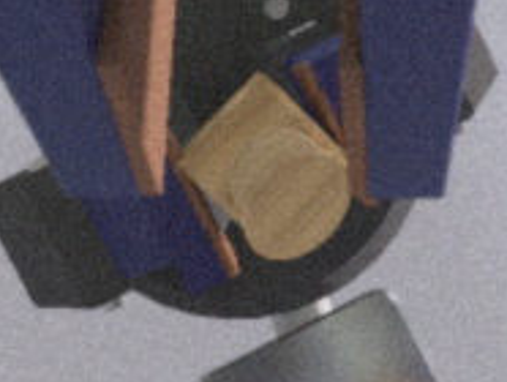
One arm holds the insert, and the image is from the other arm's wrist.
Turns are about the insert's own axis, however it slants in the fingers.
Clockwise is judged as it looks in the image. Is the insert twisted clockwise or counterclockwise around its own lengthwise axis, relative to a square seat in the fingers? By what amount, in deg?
19 degrees counterclockwise
